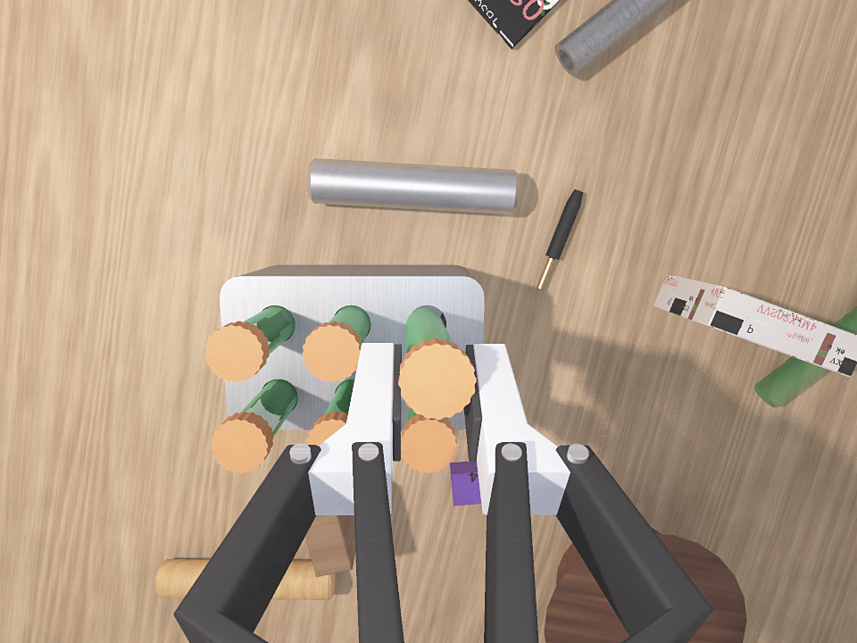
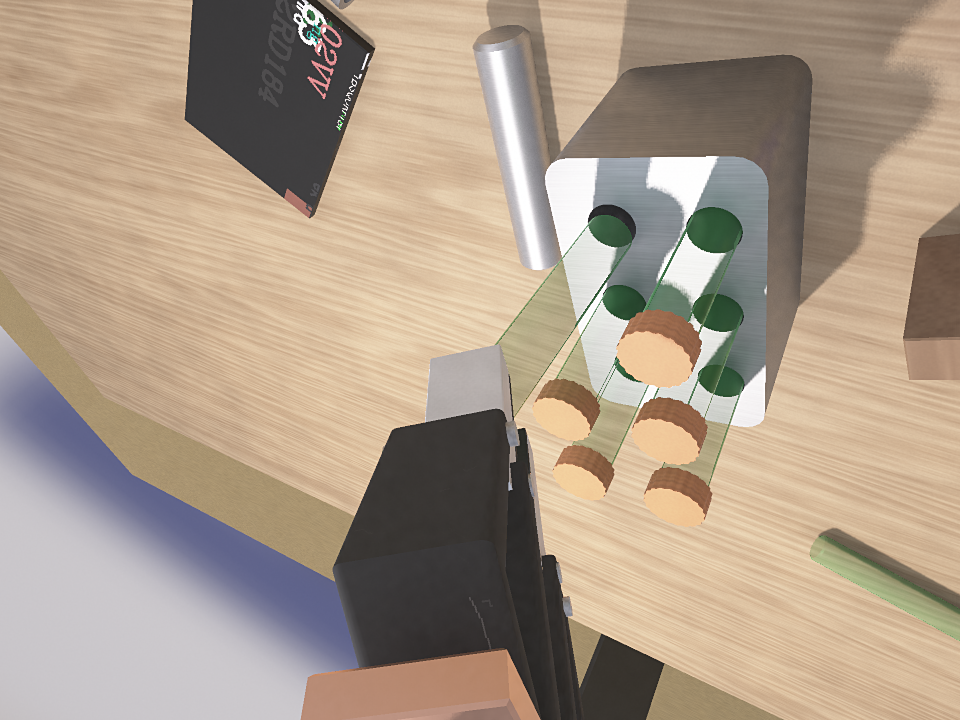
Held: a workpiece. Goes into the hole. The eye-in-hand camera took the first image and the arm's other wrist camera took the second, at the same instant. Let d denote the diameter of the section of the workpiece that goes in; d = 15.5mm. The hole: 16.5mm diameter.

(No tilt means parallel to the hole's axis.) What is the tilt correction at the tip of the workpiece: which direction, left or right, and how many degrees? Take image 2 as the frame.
Left, 3°
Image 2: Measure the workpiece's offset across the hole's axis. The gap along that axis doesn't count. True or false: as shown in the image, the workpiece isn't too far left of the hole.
True
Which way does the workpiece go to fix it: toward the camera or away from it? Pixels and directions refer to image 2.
Toward the camera, 0.9 mm.
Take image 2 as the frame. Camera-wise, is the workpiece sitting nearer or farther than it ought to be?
farther
